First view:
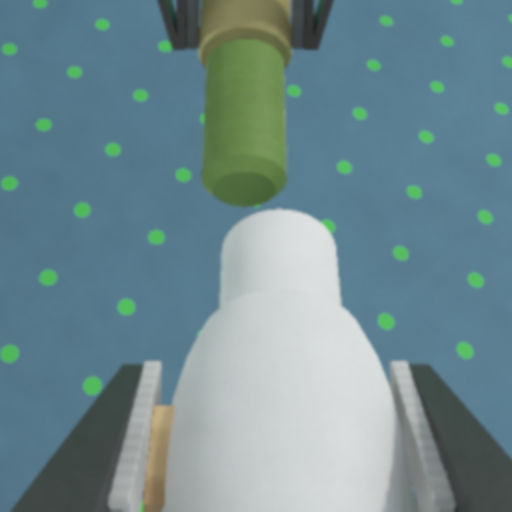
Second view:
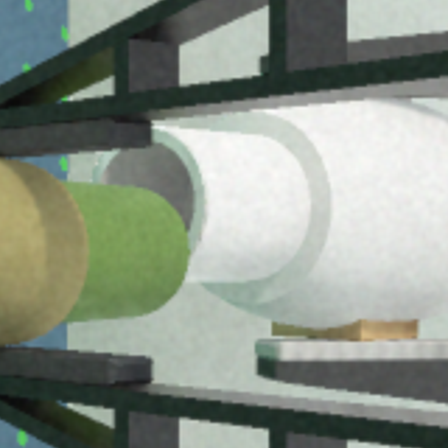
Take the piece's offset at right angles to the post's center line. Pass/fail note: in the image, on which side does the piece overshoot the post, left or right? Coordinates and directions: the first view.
Right
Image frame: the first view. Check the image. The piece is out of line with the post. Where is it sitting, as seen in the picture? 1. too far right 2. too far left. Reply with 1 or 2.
1
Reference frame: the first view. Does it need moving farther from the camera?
No.
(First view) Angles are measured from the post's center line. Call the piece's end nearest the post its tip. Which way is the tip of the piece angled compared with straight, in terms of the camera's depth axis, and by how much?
Away from the camera, 16°
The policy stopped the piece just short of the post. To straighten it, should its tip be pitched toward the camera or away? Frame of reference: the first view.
Its tip should be pitched toward the camera.
